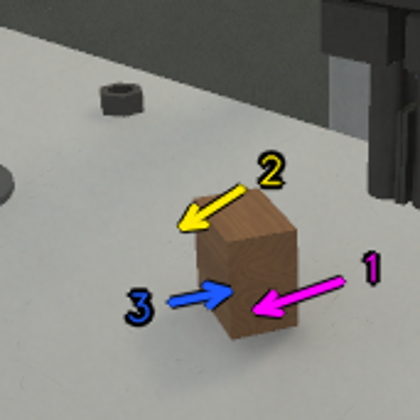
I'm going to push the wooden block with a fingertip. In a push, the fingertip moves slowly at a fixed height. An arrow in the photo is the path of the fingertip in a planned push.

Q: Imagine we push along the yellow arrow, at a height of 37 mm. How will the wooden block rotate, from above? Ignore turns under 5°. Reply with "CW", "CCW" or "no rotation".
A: CCW
